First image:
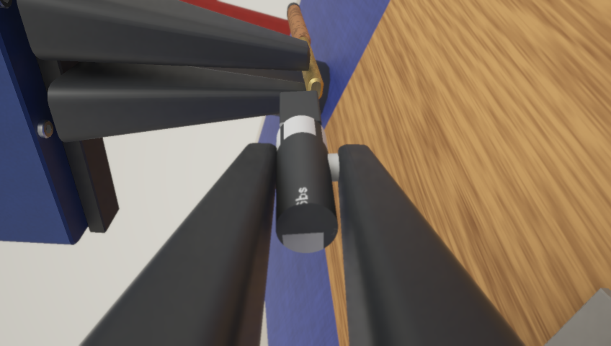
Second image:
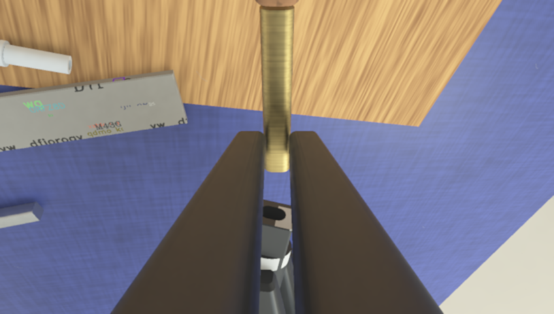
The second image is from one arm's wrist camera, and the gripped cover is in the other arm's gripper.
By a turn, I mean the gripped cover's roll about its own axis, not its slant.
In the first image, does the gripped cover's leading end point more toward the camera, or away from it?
Away

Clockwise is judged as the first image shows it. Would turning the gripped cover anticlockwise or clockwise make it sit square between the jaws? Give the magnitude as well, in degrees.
2° clockwise

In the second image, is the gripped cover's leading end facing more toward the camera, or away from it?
Toward

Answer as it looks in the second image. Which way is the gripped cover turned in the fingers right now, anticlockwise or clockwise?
Clockwise
